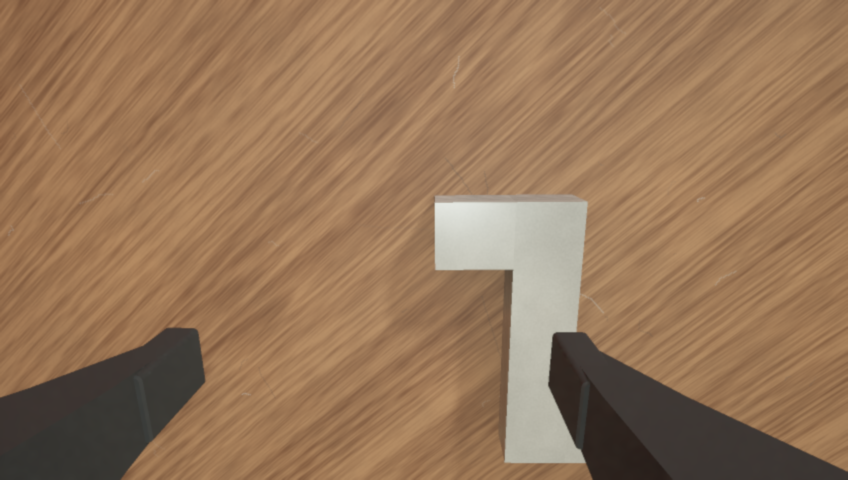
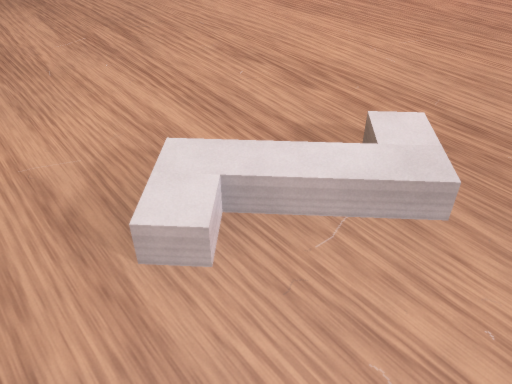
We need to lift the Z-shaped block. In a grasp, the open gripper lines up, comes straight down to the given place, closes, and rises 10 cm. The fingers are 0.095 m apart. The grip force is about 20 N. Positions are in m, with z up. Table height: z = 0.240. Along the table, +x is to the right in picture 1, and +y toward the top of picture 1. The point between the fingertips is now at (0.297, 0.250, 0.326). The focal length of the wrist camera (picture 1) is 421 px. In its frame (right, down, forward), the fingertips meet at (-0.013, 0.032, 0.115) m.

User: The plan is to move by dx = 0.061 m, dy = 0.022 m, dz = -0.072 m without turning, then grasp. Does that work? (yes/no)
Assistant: yes
